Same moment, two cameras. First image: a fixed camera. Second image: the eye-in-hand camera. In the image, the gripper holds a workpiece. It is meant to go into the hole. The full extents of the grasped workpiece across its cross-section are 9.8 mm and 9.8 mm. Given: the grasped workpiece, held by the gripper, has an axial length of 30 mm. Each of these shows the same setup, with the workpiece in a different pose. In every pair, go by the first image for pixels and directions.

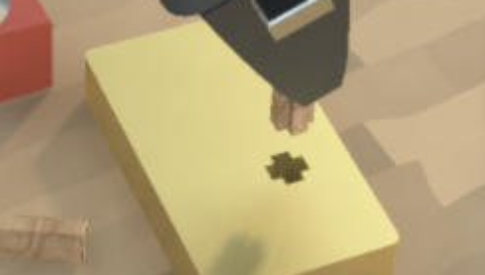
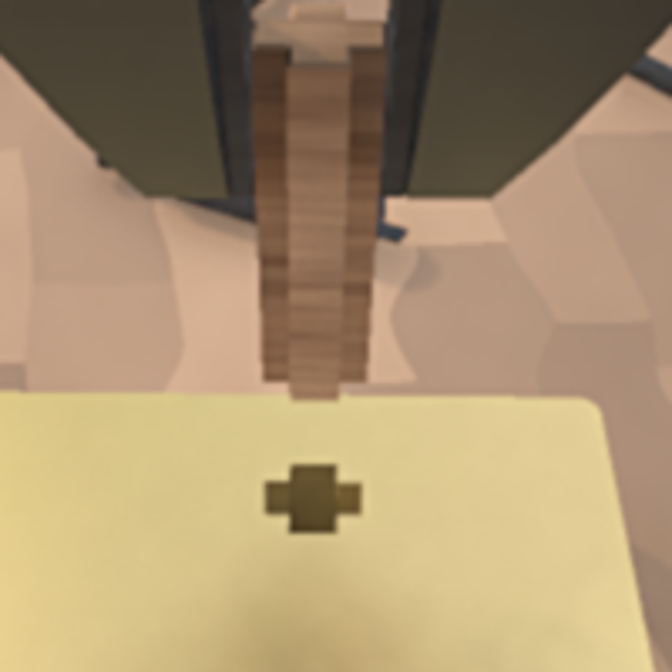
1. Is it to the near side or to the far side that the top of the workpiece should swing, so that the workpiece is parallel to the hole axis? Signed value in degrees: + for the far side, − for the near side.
0
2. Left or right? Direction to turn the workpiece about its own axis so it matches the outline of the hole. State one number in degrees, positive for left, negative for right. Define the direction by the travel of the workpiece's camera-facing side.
0
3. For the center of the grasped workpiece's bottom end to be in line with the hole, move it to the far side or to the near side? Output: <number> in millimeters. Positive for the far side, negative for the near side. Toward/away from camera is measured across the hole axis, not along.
0.0
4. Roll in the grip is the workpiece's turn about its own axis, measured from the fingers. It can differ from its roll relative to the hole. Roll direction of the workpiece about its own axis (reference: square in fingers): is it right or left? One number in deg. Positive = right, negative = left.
0
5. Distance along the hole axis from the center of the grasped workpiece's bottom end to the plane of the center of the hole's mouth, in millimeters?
16.6 mm

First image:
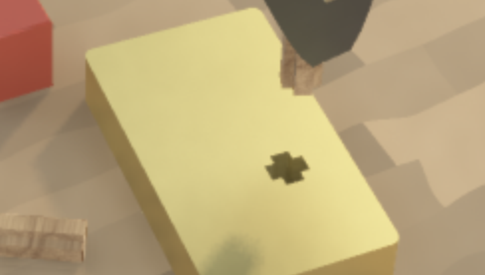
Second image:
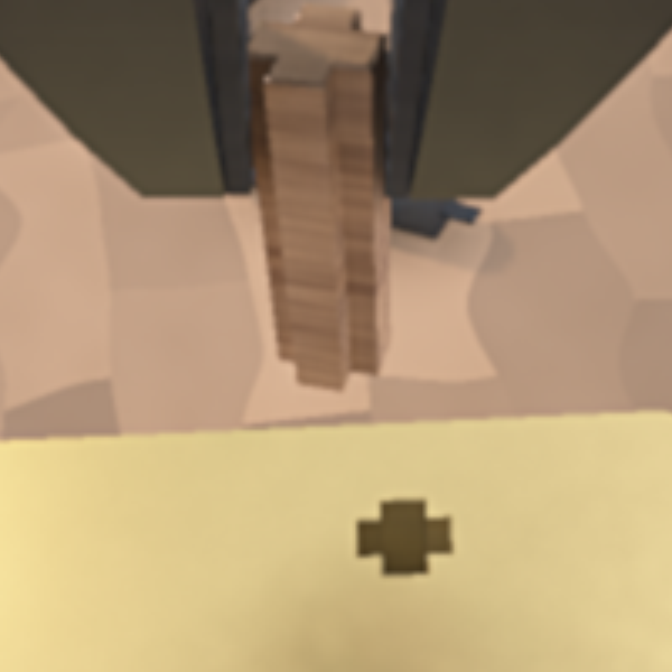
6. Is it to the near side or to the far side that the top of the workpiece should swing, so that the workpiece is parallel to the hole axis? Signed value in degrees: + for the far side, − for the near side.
0
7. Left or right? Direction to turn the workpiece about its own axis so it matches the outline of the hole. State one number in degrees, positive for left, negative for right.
-16
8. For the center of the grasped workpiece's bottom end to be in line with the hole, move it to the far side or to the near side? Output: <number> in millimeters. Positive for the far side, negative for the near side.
-7.9
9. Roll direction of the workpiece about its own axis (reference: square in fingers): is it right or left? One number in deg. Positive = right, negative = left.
-16
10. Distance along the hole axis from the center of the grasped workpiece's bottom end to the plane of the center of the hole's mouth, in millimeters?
22.4 mm
